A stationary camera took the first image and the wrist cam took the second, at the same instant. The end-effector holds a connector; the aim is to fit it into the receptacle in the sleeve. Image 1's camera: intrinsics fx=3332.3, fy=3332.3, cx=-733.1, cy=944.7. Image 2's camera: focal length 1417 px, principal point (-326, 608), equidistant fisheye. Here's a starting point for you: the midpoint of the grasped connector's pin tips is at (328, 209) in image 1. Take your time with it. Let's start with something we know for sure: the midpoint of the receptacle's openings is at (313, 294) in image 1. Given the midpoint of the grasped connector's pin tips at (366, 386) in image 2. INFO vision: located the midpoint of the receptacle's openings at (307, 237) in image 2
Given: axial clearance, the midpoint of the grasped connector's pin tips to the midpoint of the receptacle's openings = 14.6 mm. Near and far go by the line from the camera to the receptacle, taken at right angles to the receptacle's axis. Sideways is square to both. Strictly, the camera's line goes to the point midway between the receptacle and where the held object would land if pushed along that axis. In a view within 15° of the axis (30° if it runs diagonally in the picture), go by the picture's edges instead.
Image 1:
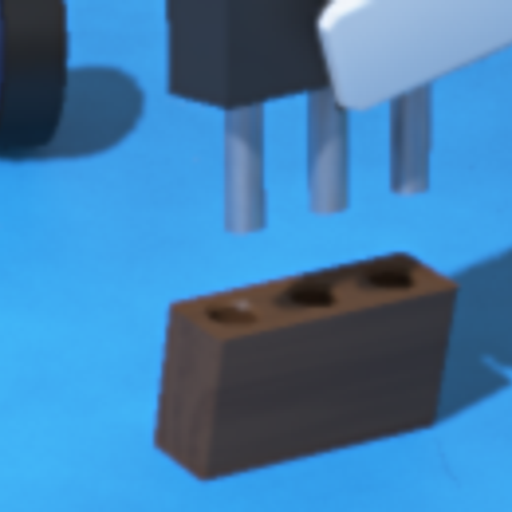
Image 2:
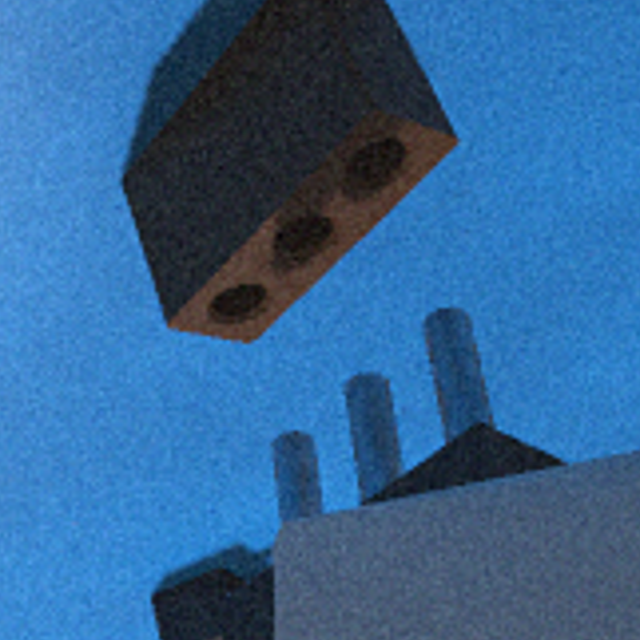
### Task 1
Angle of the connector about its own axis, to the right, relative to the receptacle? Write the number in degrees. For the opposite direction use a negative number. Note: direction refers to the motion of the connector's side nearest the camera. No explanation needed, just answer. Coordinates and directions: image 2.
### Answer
0.6

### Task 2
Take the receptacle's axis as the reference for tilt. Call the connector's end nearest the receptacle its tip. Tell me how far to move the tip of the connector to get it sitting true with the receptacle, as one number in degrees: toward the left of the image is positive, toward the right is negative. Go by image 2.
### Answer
8.1°

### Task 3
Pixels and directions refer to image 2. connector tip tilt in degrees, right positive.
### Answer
8.1

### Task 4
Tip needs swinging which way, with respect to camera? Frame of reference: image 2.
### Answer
Toward the camera.

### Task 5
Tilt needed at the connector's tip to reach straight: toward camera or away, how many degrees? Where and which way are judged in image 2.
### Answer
Toward, 8.2°

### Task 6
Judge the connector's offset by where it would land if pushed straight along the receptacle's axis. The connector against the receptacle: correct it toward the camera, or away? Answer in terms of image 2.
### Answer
toward the camera

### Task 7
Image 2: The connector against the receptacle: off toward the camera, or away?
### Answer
away

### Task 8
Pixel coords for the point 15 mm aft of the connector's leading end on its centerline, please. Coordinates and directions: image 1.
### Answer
(327, 89)

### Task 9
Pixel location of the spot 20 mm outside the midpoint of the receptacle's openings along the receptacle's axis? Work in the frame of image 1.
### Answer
(334, 149)

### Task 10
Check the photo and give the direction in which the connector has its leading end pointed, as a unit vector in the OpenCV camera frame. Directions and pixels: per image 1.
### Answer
[0.14, 0.89, 0.43]

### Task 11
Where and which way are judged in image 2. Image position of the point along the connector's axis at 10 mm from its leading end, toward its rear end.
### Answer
(380, 472)

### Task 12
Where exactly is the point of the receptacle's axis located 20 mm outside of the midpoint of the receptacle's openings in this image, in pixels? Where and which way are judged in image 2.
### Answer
(369, 407)

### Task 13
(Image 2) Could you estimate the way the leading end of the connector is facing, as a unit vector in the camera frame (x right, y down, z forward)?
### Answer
[0.12, -0.89, 0.44]

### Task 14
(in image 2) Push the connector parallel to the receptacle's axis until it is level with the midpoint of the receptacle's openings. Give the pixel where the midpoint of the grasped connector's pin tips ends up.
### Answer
(322, 267)

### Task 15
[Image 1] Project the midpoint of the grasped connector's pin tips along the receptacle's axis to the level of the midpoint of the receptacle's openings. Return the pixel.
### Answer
(312, 315)

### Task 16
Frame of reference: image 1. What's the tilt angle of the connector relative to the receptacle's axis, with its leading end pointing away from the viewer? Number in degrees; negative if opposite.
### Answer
-8.4

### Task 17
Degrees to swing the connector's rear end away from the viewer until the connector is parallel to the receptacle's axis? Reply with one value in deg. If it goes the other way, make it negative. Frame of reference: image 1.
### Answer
-8.4
